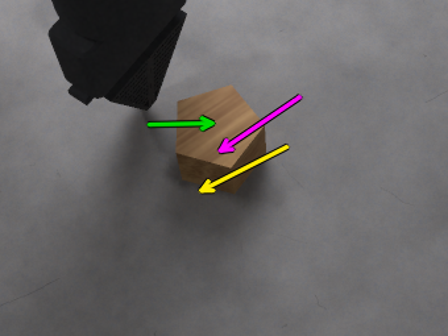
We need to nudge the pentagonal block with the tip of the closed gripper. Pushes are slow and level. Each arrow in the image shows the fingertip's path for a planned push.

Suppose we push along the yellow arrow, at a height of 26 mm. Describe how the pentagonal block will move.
It slides, and turns clockwise by about 20° (seen from above).
